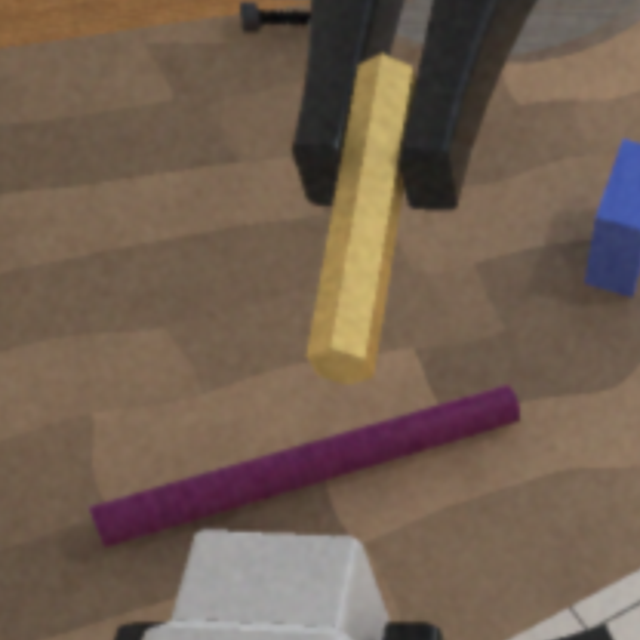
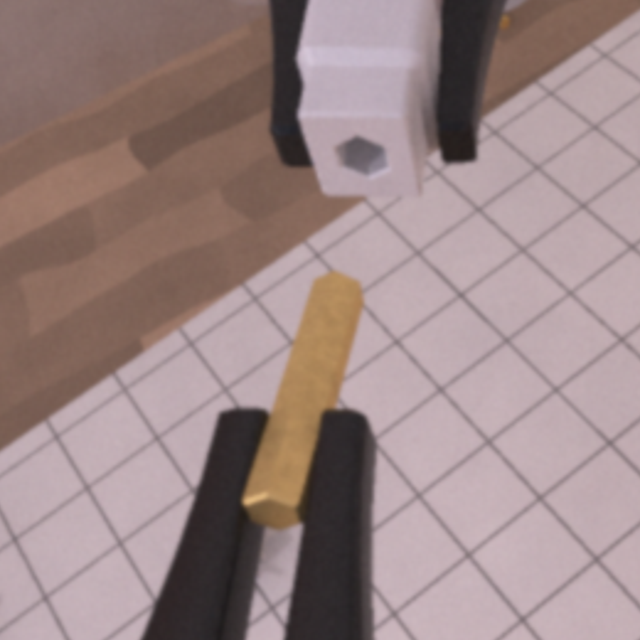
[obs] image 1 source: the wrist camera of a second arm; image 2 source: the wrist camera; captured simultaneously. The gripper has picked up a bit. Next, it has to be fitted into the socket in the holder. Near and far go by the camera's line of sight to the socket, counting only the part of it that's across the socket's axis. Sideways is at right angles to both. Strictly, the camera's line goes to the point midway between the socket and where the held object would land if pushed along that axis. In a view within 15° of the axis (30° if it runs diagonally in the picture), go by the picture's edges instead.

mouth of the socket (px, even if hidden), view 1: (299, 581)
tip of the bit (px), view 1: (339, 370)
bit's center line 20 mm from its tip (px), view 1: (371, 186)
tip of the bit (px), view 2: (339, 288)
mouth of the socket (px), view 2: (362, 158)
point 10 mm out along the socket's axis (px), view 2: (353, 218)
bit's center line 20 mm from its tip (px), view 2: (302, 414)
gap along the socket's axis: 22.0 mm
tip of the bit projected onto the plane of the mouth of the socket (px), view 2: (361, 150)
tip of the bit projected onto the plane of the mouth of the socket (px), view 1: (293, 571)
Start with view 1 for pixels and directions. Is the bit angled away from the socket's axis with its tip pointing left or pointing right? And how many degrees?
2.8 degrees right
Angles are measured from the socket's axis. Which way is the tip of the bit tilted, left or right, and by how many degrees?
Right, 2.8 degrees
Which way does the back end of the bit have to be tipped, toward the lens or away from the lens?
Away from the lens
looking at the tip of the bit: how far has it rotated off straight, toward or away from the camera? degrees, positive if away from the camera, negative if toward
+11.4°
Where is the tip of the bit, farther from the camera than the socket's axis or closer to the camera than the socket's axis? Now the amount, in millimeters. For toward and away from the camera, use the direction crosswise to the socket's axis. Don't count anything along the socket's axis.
1.3 mm closer
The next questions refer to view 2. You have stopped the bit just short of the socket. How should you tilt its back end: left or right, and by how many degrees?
Right, 4.9°
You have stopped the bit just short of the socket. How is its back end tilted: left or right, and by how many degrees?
Left, 4.9°
